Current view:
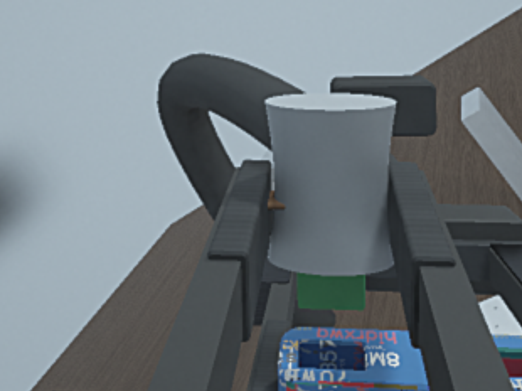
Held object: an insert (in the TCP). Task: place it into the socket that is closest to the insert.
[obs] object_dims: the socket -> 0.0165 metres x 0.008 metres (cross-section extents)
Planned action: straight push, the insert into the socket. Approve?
Yes. It's lined up and straight, so push it straight in.
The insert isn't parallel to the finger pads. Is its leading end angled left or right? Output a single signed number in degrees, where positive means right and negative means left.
0
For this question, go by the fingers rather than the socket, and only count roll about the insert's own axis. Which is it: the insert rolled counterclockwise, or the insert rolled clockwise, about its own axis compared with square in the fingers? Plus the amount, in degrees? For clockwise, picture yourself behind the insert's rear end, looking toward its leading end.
0°
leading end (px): (331, 299)
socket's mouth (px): (331, 354)
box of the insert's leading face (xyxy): [299, 289, 363, 310]
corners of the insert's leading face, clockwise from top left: (300, 289), (361, 291), (363, 310), (299, 308)
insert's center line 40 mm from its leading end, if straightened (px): (330, 139)
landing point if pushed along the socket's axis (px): (331, 354)
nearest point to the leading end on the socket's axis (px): (331, 299)
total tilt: 0°
